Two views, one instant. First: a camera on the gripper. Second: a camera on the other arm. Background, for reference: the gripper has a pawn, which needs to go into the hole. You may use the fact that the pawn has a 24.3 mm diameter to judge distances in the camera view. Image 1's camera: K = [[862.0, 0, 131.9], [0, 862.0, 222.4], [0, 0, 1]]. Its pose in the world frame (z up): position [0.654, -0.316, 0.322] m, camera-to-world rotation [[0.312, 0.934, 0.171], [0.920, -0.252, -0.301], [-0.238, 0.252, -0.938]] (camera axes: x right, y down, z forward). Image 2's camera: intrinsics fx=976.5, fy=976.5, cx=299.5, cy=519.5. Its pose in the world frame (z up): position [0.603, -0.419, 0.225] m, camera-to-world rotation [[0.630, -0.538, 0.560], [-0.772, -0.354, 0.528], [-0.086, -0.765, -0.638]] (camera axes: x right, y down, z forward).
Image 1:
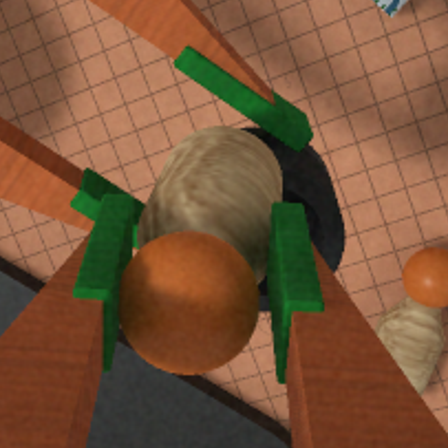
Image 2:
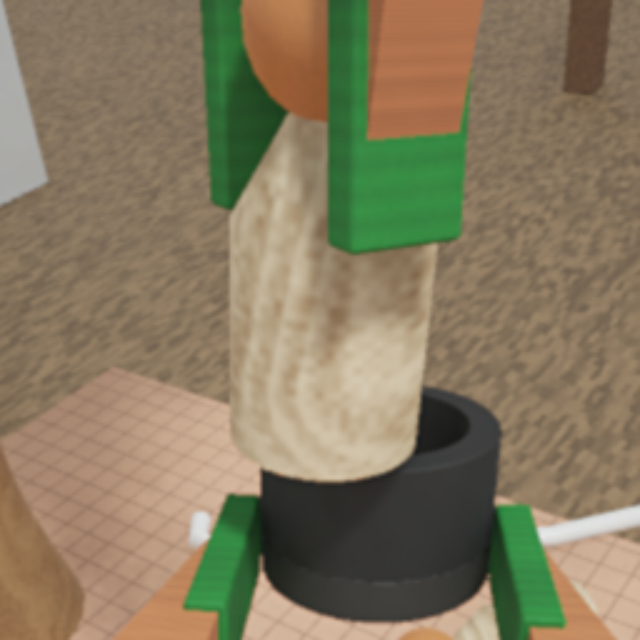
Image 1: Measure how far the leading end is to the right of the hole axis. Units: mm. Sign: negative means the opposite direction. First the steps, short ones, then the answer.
Leading end at (222, 182), hole at (260, 241)
Gap along the axis ≈ 3.8 mm
Pushed straight in, it lands at (222, 175)
Its miss has a component of 35.2 px left
Scale that way ≈ 4.79 px/mm
Offset = 35.2 / 4.79 = 7.3 mm
Answer: -7.3

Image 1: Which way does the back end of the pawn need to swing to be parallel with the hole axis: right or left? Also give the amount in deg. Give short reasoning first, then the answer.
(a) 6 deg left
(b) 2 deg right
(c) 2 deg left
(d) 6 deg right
Leading end at (222, 182)
50 mm back along its center line: (187, 304)
If it were straight, that would be at (222, 310)
The difference has a component of 34.5 px left
At about 6.63 px/mm, that's 34.5 / 6.63 = 5.2 mm
Its back end leans asin(5.2 / 50) = 6° that way, so its leading end points right
Answer: d

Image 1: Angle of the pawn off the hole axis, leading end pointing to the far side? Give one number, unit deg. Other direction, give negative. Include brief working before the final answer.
If it were straight, the pawn would be seen about 23° from end-on
It's seen about 23° from end-on
Its back end leans 23 - 23 = 0°
Answer: 0

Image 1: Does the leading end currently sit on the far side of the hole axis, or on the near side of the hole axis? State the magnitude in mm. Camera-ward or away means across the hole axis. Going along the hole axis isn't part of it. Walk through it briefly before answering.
Image 1: leading end at (222, 182), hole at (260, 241)
Image 2: leading end at (322, 436), hole at (379, 420)
Let g be the gap along the axis, d the offset away from image 1's camera, and s the offset to the right in image 1
s ≈ -7.3 mm
In image 1 it looks -12.7 mm out along the axis: 0.45 g + 0.89 d + 0.04 s = -12.7
In image 2 it looks -2.2 mm out along the axis: 0.93 g + 0.24 d + 0.28 s = -2.2
Solving: g = 3.9 mm, d = -15.9 mm
Answer: 15.9 mm to the near side
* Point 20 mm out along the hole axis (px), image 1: (264, 288)
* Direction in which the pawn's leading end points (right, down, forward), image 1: [0.20, -0.41, 0.89]
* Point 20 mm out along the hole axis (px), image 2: (383, 284)
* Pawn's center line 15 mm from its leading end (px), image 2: (328, 328)
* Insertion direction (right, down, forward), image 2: [0.01, 0.89, 0.46]
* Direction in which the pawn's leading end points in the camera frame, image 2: [-0.04, 0.84, 0.54]
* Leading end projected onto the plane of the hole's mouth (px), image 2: (321, 462)

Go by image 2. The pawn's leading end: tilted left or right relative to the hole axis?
Left

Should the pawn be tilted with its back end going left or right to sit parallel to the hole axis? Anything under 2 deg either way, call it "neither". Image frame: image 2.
Left
